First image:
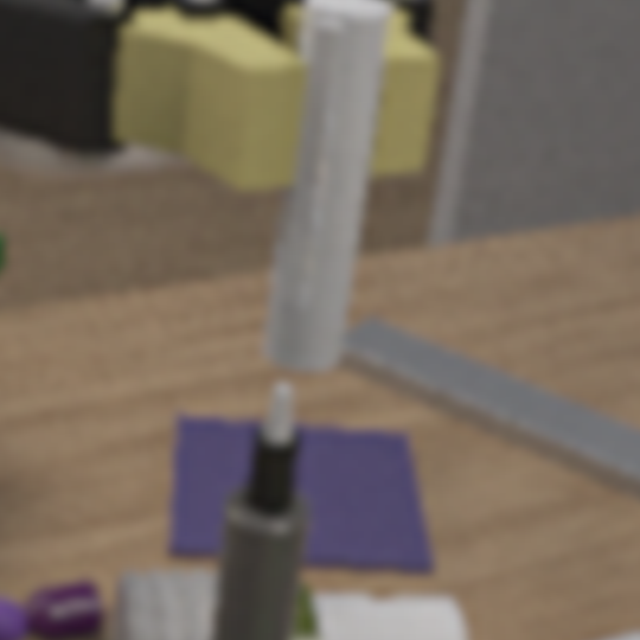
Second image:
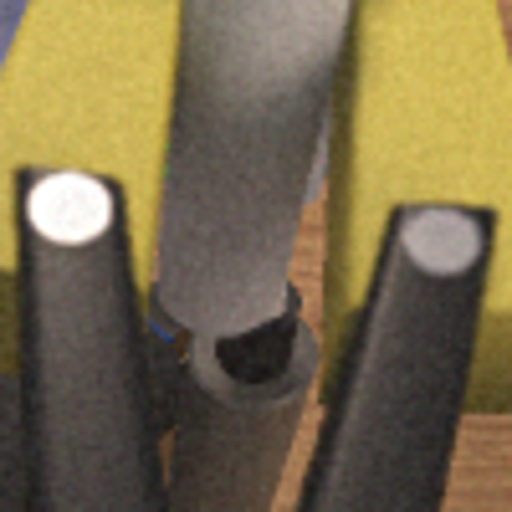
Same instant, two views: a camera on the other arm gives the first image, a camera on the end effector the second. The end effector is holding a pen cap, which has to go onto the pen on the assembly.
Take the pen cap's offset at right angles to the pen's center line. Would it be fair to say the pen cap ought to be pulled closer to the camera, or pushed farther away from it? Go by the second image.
pushed

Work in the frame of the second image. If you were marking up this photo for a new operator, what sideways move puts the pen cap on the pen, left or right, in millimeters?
Right, 4.5 mm

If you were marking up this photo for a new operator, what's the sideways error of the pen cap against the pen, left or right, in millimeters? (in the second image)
Left, 4.5 mm
